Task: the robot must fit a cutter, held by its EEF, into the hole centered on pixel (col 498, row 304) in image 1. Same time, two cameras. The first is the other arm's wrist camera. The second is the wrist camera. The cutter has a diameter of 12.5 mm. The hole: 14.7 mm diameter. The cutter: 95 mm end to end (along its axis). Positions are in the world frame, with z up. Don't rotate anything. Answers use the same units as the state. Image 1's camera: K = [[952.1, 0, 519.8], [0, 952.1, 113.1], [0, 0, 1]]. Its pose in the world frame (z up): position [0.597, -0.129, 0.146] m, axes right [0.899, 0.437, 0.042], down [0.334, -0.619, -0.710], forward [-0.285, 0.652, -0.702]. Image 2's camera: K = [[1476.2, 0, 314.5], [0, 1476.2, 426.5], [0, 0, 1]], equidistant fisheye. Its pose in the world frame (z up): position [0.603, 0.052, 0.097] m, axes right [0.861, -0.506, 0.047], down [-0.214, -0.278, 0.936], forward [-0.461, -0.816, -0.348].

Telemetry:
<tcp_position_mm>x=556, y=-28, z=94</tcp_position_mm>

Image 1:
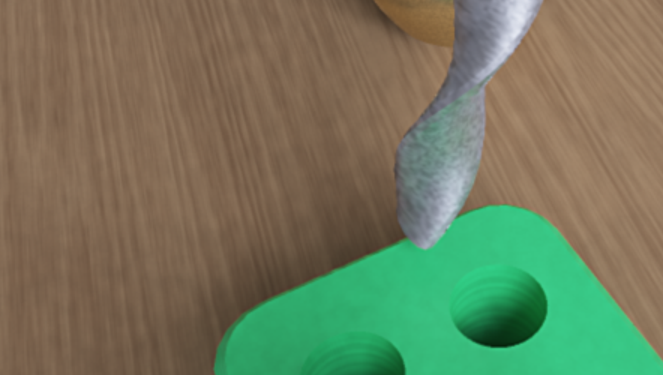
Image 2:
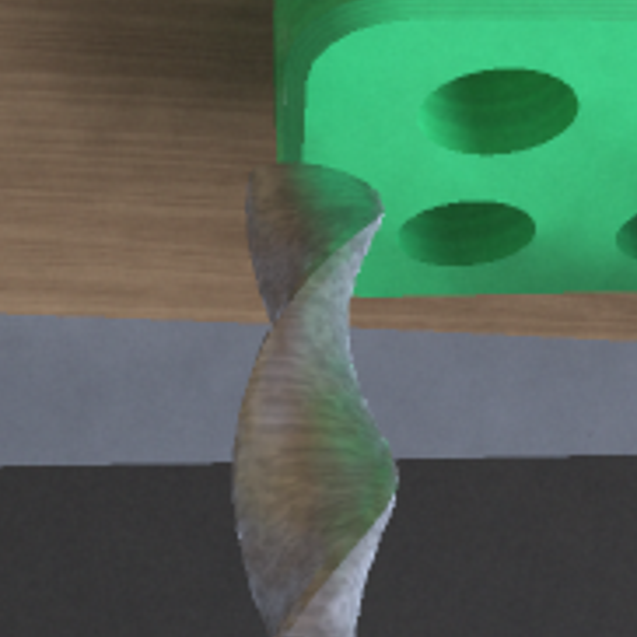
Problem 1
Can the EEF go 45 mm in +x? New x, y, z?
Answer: x=601, y=-28, z=94
